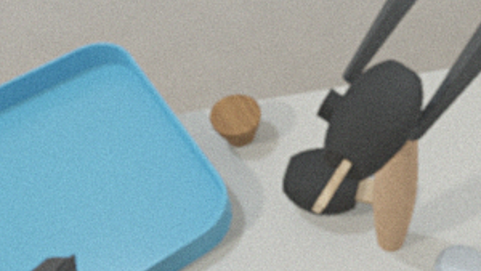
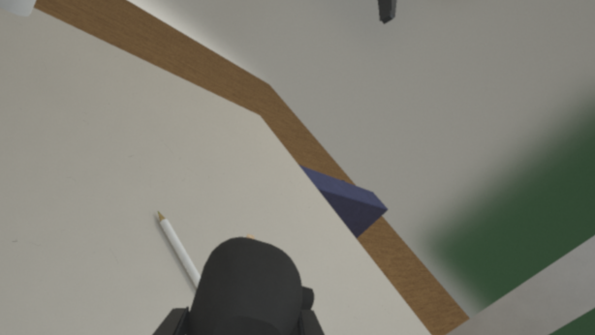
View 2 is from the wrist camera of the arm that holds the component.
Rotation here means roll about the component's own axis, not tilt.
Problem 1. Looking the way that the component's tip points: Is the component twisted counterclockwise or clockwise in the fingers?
clockwise
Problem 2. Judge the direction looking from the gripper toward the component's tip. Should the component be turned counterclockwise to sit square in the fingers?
yes
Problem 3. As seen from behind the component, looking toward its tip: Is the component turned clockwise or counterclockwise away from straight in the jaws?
clockwise
